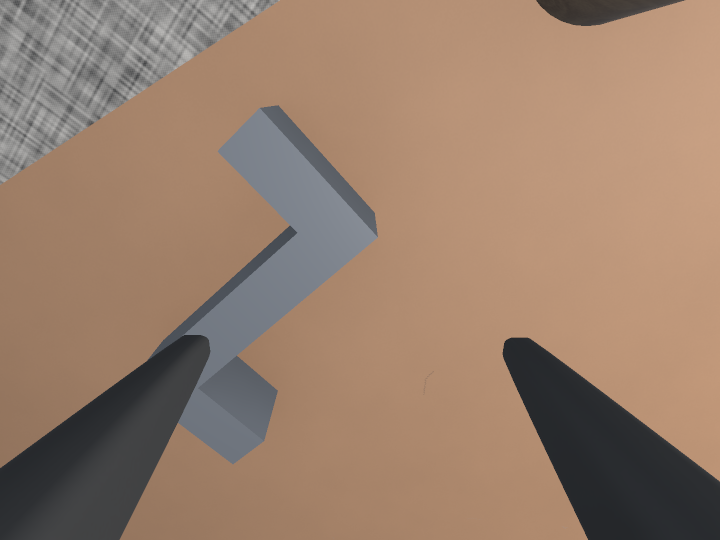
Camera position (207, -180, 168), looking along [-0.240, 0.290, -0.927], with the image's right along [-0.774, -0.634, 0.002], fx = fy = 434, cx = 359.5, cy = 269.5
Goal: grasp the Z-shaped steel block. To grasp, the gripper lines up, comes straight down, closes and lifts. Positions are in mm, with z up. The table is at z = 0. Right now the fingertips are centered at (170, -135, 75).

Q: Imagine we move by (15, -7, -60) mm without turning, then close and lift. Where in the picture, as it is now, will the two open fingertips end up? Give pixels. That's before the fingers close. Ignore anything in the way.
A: (236, 222) and (437, 224)

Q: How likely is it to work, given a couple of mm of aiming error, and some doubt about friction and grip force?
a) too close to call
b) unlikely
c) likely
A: a

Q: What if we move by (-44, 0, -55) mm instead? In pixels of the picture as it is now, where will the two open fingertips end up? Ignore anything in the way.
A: (351, 331) and (538, 332)

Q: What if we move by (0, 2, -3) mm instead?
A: (209, 347) and (494, 349)

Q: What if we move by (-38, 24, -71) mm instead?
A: (306, 343) and (473, 345)

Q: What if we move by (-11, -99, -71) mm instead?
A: (460, 55) and (674, 57)
